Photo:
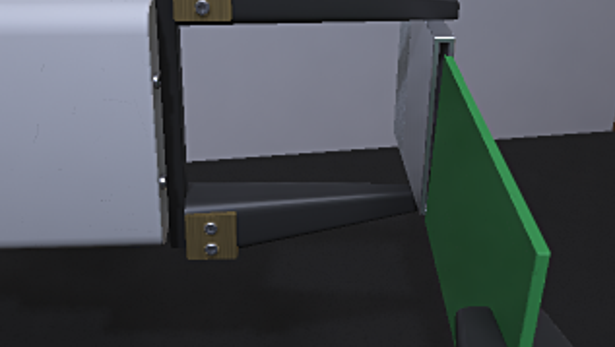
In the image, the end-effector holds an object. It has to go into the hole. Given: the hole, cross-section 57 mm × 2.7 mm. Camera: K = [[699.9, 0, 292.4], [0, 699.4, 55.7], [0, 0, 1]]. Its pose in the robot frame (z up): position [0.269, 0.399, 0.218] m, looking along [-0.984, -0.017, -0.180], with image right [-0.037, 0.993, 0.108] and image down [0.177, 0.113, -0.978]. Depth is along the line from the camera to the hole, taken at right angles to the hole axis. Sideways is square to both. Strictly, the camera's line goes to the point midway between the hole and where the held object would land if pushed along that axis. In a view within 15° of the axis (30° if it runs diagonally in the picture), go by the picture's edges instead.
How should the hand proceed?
Swing the object's rear end 2° right, pivoting on its tip. Move the object 1.2 mm right and 2.6 mm toward the camera. Then guide it straight in.

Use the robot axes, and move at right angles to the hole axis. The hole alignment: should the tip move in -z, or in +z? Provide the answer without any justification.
+z

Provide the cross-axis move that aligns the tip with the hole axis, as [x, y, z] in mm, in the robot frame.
[0.5, -0.3, 2.8]

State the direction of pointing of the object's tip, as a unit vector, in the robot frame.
[-0.98, -0.02, 0.18]

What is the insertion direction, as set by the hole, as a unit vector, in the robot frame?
[-0.98, -0.06, 0.17]

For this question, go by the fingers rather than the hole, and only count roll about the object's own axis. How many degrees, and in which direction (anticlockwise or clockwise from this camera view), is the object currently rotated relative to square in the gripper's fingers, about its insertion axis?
2°, clockwise

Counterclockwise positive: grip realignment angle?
+2°

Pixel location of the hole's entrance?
(437,130)

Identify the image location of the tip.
(437,141)

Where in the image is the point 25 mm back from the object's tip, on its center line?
(451,184)

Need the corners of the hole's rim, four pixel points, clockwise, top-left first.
(440,43), (449,43), (434,210), (426,210)

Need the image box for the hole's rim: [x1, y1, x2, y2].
[426, 43, 449, 210]

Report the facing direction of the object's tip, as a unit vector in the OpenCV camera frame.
[0.04, -0.35, 0.94]

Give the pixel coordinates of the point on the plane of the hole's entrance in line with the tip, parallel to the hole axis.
(436,139)
